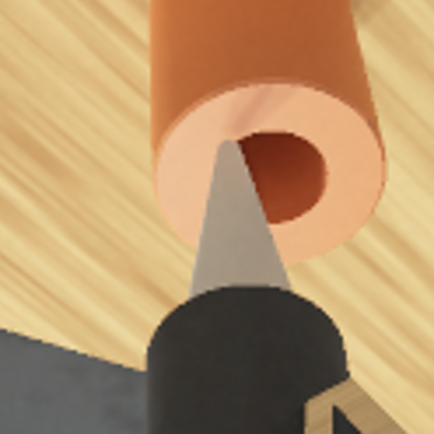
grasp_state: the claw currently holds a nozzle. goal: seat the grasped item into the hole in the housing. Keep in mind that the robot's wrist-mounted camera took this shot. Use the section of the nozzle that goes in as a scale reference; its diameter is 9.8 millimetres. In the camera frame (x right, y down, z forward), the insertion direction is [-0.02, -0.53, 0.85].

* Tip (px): (228,149)
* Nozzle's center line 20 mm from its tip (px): (240,302)
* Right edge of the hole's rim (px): (328,172)
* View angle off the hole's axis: 37 deg
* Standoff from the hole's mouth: 1 mm
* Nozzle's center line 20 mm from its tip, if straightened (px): (243,304)
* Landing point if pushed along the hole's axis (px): (227,142)

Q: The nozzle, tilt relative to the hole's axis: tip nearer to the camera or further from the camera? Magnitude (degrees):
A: Further, 1 deg

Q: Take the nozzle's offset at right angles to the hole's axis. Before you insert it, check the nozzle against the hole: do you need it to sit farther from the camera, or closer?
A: Farther

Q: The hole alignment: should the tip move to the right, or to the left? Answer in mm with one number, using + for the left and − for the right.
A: -3
